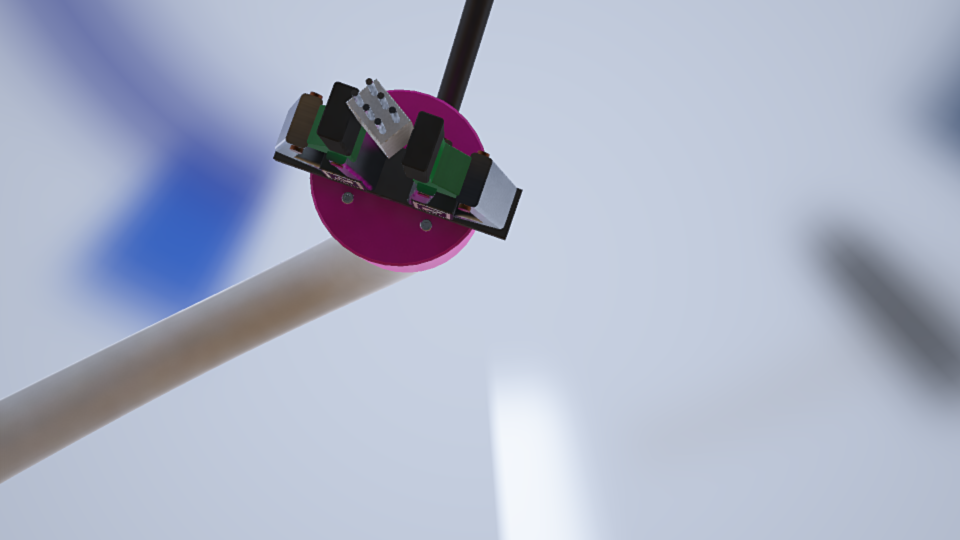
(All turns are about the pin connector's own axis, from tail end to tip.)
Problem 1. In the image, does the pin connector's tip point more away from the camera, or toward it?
toward

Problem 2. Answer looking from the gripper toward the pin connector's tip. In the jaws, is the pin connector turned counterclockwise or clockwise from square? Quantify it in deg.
counterclockwise, 32°
